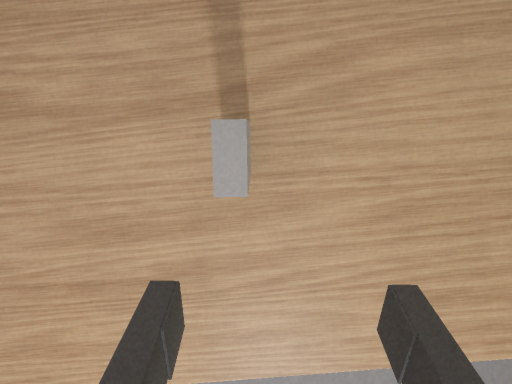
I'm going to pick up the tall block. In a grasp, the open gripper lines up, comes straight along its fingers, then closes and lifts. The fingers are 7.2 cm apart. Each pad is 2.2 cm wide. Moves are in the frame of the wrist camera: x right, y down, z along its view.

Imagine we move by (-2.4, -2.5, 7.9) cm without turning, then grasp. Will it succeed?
No
